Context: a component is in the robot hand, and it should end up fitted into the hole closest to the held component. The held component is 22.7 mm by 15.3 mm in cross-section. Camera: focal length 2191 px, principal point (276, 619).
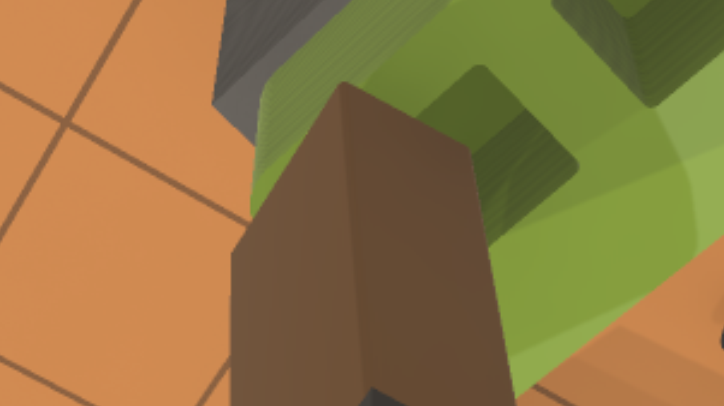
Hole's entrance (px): (446, 188)
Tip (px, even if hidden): (348, 202)
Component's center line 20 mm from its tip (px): (356, 303)
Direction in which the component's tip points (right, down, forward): [-0.01, -0.62, 0.78]
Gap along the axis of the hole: 4.7 mm
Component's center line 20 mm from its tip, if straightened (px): (347, 295)
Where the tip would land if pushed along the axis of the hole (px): (348, 183)
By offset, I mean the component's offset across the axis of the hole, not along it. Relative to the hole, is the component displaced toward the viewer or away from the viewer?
Toward the viewer
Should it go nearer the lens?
No
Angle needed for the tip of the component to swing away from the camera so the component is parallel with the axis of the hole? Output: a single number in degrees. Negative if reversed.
+3
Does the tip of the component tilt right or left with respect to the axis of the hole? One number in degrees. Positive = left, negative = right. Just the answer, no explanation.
+2
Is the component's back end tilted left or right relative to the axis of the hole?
Right
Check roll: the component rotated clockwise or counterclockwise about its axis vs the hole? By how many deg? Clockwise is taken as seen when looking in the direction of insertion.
15 deg counterclockwise
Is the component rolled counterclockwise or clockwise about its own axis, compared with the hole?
Counterclockwise
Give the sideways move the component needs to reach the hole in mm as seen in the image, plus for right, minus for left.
+10.0 mm
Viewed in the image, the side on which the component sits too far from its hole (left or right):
Left
